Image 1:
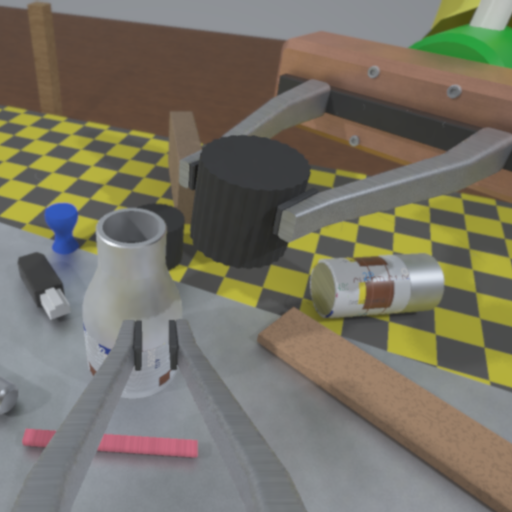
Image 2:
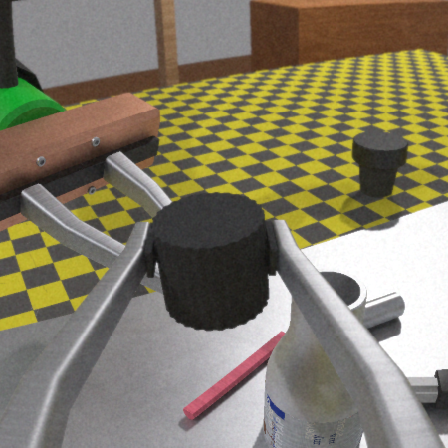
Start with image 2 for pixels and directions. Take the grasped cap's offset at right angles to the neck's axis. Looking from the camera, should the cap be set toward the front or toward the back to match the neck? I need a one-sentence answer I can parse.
It should be set toward the back.
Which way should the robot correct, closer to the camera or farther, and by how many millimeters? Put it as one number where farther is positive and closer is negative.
+20.7 mm
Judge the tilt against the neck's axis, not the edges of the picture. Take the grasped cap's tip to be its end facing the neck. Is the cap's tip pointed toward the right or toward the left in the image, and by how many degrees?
Toward the right, 3°
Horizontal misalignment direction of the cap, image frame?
left
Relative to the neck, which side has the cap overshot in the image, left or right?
Left
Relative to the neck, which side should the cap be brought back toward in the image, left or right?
Right
